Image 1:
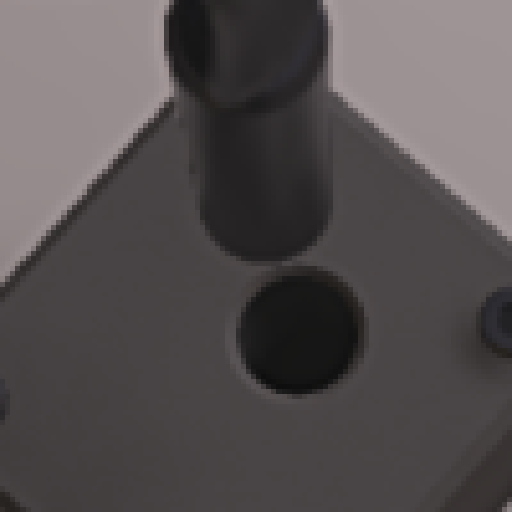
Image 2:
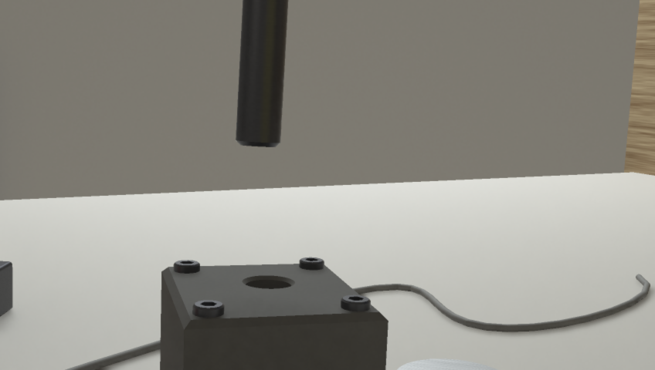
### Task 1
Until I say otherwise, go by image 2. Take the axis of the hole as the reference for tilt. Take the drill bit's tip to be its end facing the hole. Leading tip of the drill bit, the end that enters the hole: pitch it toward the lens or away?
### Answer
Away

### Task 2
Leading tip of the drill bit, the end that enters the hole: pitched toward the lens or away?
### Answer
Toward the lens

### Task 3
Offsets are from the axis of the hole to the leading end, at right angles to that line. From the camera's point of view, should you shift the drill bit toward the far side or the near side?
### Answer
The near side

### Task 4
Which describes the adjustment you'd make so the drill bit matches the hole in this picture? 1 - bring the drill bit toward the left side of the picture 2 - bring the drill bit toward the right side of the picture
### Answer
2
